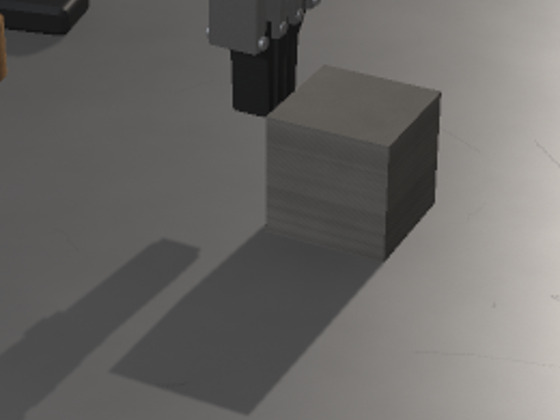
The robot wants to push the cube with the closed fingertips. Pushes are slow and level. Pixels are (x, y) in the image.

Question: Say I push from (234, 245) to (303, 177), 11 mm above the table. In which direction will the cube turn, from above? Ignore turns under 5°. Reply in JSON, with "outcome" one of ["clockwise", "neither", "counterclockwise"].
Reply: {"outcome": "clockwise"}
